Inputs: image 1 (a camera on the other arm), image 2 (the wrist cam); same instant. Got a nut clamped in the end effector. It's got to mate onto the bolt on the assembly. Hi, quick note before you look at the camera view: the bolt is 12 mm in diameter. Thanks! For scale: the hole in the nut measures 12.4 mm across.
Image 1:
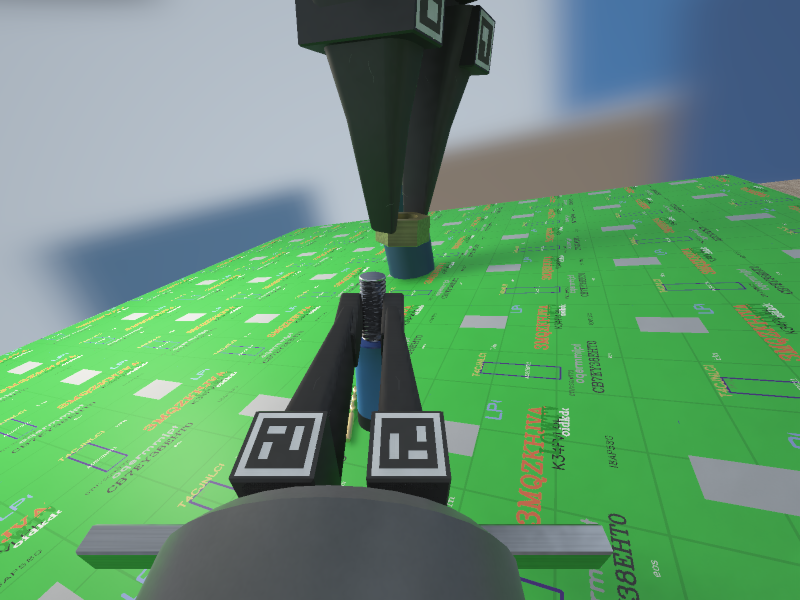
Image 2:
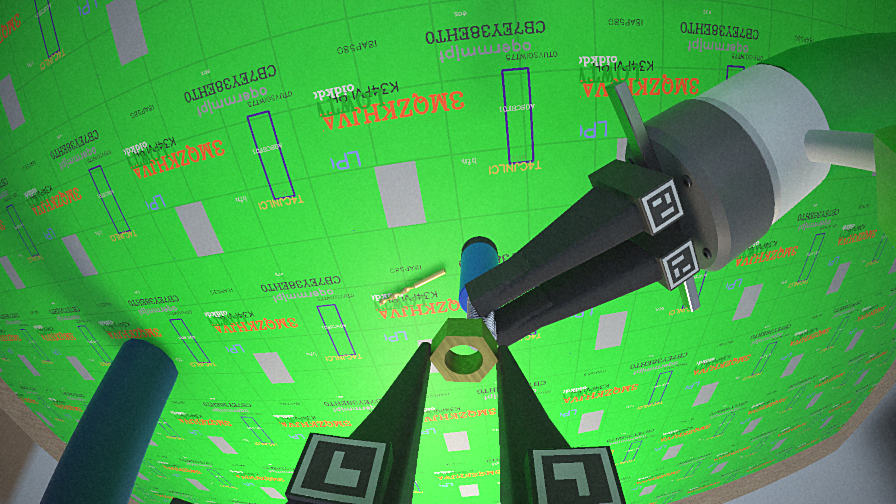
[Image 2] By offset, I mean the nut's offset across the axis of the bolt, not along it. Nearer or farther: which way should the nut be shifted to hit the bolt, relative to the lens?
Farther

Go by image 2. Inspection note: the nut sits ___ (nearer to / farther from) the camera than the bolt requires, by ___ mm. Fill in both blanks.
Nearer to, 11.4 mm

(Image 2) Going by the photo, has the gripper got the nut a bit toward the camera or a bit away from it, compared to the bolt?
A bit toward the camera, 11.4 mm.

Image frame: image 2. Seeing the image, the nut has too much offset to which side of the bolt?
The left

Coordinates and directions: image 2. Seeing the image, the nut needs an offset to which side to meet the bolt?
The right
